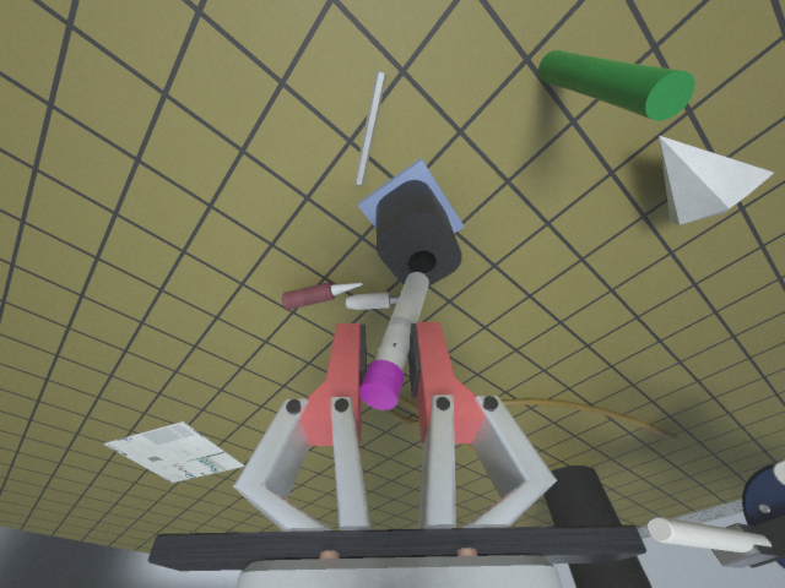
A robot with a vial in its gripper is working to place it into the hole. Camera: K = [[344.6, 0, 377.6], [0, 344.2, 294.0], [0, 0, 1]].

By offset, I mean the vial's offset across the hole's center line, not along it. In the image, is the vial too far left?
Yes

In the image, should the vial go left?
No

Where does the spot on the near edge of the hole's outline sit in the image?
(420, 251)

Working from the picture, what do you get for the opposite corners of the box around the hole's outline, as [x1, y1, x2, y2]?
[408, 251, 436, 274]

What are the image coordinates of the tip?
(418, 280)

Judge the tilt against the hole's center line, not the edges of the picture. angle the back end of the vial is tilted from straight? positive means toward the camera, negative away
+5°

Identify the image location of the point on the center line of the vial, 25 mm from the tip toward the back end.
(407, 310)

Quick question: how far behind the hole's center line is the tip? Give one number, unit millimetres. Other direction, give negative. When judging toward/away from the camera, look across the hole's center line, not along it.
9

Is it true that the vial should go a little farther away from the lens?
No

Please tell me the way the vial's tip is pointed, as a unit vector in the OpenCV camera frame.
[0.28, -0.58, 0.76]

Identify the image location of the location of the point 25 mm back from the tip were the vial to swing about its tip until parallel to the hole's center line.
(423, 312)

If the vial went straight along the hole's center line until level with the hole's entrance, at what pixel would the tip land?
(417, 278)

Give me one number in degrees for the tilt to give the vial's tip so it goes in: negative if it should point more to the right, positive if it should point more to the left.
+16°

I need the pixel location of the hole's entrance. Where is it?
(422, 263)

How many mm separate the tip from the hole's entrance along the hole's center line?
2 mm
